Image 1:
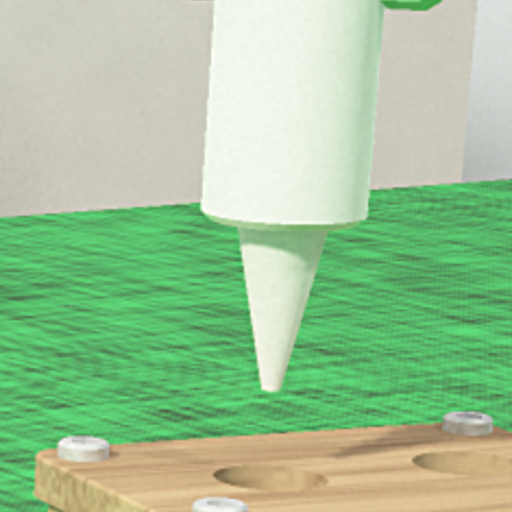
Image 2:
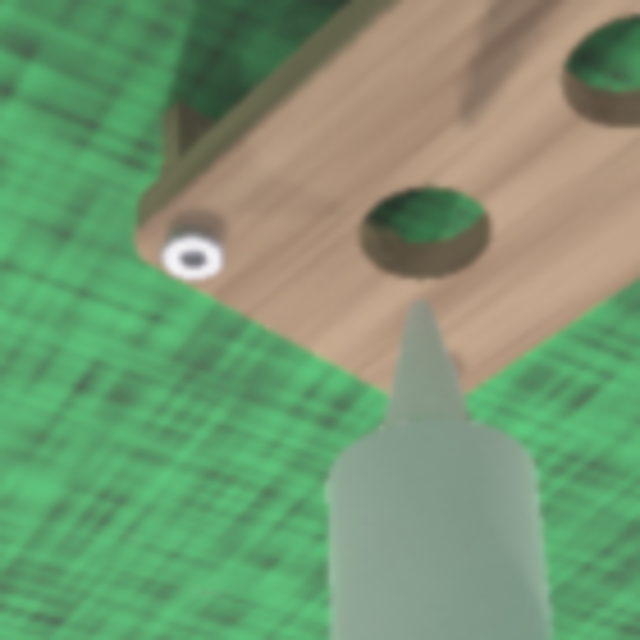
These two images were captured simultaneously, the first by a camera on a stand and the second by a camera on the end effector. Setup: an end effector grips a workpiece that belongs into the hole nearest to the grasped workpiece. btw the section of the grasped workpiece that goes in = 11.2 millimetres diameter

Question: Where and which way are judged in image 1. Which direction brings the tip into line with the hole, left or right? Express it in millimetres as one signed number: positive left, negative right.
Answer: -0.7

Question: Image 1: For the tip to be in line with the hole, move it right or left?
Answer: Right

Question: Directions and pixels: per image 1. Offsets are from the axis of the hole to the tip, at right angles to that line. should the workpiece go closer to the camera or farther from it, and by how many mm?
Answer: closer to the camera, 1.3 mm

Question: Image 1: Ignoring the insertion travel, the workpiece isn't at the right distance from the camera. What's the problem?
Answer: It's too far from the camera.

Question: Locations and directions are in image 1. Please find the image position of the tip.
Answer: [271, 389]

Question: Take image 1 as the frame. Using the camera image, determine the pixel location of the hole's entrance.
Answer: [270, 478]

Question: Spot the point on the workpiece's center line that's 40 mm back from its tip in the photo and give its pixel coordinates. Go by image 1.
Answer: [295, 56]

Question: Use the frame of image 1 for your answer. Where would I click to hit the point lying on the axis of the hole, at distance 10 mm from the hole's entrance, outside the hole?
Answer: [276, 397]

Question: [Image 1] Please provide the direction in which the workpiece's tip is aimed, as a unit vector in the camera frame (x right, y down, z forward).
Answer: [-0.02, 0.95, 0.30]

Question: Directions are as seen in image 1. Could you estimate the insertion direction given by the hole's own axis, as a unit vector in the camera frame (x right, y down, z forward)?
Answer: [-0.02, 0.95, 0.30]

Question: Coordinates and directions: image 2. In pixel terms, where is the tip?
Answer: [420, 307]

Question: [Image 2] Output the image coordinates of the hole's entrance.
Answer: [425, 234]

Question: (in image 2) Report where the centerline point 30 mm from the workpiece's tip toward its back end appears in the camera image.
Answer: [436, 557]

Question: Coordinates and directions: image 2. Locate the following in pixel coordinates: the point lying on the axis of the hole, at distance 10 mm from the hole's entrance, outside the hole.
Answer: [430, 307]

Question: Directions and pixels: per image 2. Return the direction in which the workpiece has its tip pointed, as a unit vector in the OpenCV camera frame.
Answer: [-0.03, -0.85, 0.53]

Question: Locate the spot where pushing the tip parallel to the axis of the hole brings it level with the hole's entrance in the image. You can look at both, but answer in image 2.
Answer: [415, 227]

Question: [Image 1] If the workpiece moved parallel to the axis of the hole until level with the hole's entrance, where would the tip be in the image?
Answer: [264, 475]
